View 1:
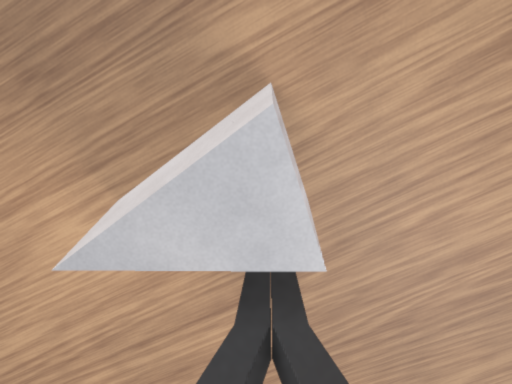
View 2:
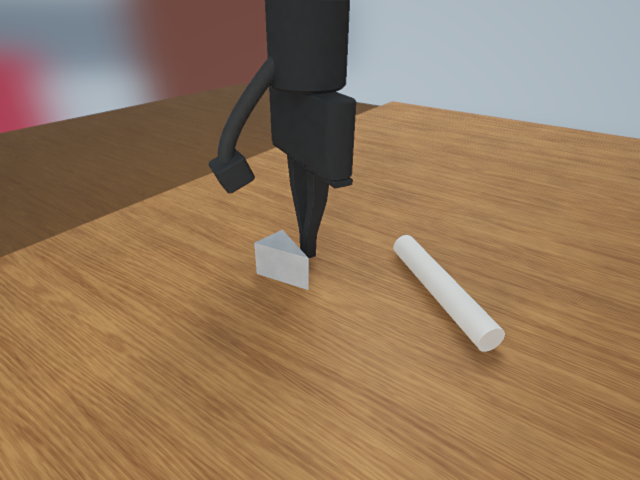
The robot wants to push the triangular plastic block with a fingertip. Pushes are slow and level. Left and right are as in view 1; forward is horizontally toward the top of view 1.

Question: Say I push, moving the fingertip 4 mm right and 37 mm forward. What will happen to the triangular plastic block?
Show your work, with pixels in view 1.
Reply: The push goes from [270, 276] to [288, 167].
In view 1, it goes mostly up.
The center of mass is at [222, 188]. Projected to the push's height, it's at [227, 171].
The push's line passes right of the center of mass.
Pushing up, right of the center of mass, turns it counterclockwise.
Answer: It slides, and turns counterclockwise by about 35° (seen from above).
